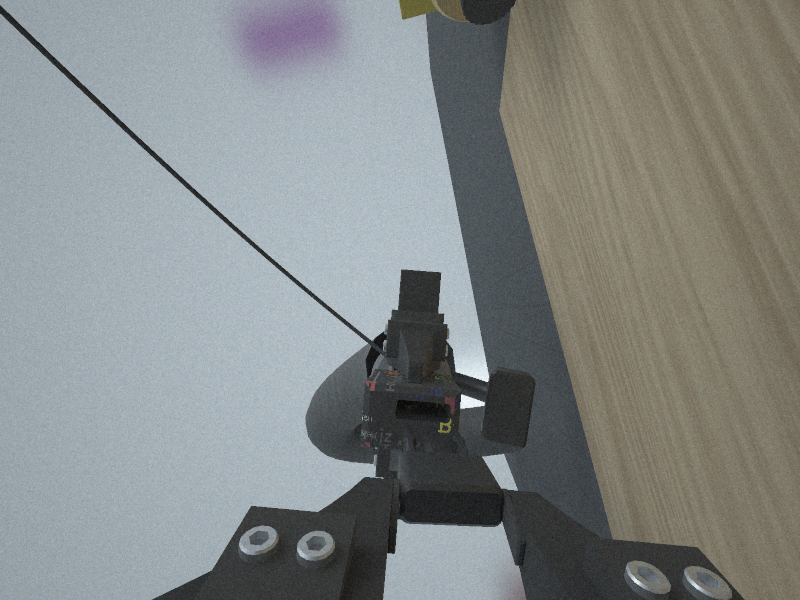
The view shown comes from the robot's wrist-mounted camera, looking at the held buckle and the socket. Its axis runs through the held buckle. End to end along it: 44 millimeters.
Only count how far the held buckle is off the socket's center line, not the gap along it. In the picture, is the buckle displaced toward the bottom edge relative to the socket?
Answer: Yes
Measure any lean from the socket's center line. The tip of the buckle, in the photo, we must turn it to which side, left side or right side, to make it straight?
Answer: right
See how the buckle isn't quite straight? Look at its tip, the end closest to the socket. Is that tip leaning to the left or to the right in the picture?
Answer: Left
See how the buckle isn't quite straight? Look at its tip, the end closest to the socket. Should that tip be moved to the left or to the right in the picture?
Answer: Right
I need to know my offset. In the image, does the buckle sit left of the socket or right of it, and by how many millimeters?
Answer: Right of it, 1.9 mm
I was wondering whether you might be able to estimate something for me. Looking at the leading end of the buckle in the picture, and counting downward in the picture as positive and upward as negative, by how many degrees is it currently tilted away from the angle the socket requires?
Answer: -4°
